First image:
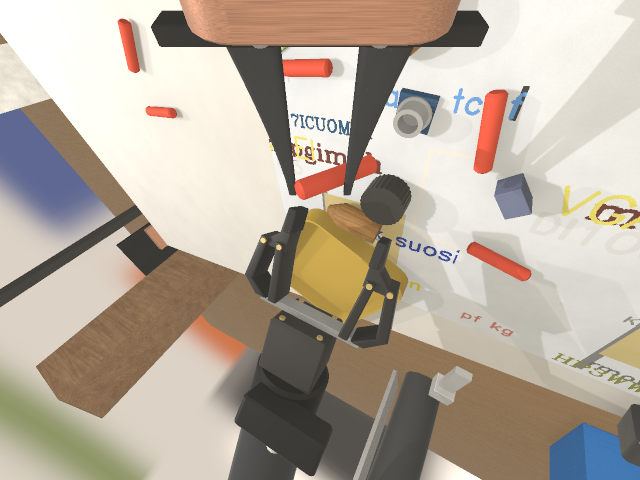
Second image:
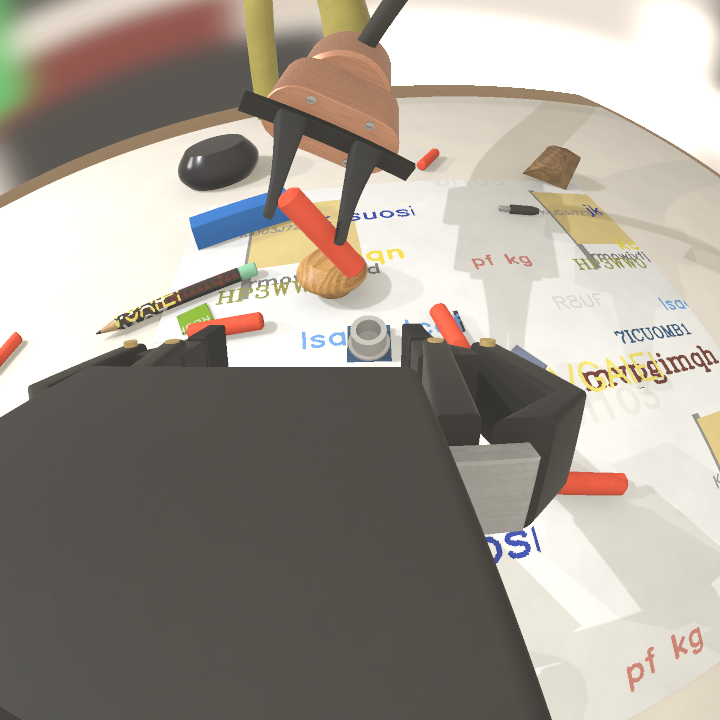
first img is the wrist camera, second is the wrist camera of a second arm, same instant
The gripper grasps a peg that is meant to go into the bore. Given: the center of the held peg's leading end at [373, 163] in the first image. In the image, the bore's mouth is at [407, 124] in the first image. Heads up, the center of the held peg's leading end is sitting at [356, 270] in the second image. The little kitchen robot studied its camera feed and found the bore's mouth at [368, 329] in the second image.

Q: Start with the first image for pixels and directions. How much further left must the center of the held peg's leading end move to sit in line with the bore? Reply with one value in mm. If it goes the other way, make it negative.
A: -4.3
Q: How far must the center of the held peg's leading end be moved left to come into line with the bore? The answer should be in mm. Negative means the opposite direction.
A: -4.3
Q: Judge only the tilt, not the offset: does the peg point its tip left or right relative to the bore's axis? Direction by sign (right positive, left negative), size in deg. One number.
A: 31
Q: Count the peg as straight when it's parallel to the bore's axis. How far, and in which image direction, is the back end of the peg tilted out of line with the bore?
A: 31° to the left
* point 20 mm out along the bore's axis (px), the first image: [396, 141]
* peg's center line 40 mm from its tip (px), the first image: [313, 185]
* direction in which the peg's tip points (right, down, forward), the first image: [0.88, -0.39, 0.29]
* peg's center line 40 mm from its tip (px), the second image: [300, 210]
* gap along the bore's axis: 46.6 mm
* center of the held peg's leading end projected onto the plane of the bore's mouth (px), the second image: [360, 329]
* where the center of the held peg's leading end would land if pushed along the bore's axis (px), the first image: [401, 121]
